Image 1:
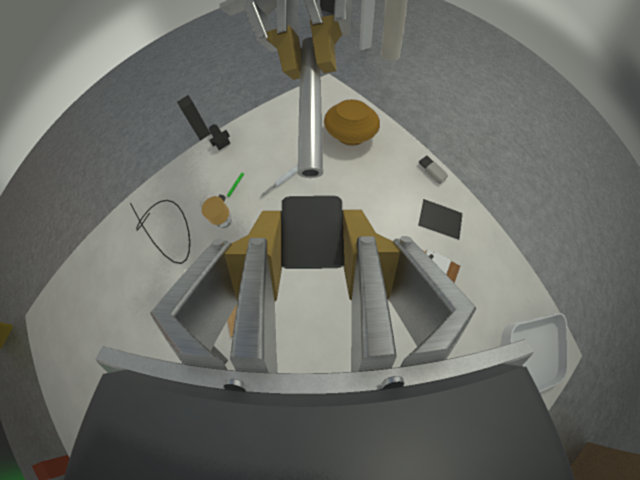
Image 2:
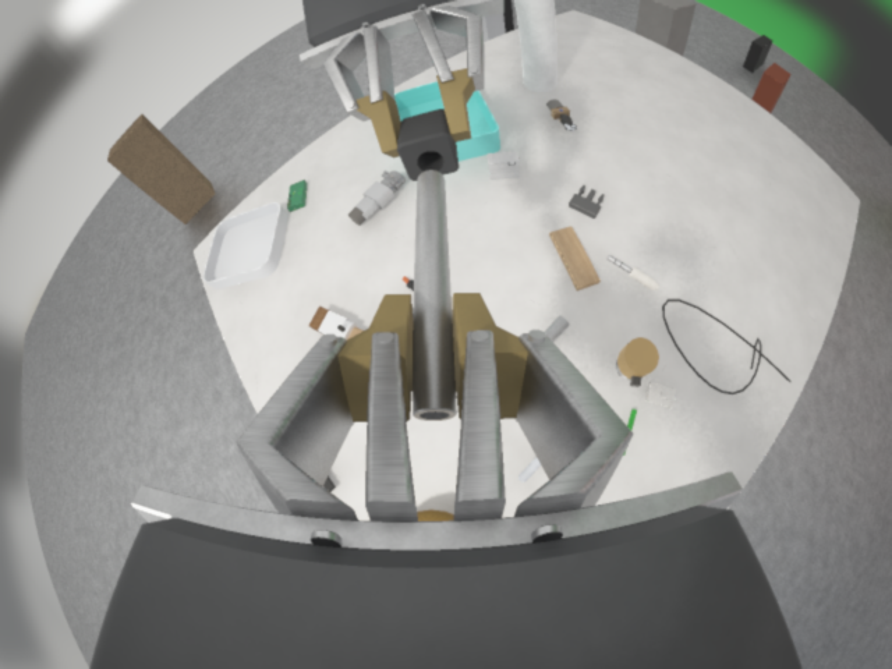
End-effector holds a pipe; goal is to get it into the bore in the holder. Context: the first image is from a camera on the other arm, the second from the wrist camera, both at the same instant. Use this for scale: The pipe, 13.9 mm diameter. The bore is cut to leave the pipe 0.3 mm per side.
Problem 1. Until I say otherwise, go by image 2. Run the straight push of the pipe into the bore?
Yes. It's lined up and straight, so guide it straight in.
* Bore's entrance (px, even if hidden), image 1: (310, 204)
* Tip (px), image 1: (310, 173)
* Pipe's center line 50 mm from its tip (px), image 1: (310, 102)
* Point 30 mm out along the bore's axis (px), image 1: (310, 154)
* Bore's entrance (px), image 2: (430, 162)
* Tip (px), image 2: (431, 181)
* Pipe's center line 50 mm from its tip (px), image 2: (431, 254)
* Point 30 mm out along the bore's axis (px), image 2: (430, 195)
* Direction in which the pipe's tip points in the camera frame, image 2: [-0.03, -0.87, 0.48]
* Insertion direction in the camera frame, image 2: [-0.03, -0.87, 0.48]
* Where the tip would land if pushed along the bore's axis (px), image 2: (431, 162)
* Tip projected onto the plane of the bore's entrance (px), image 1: (310, 205)
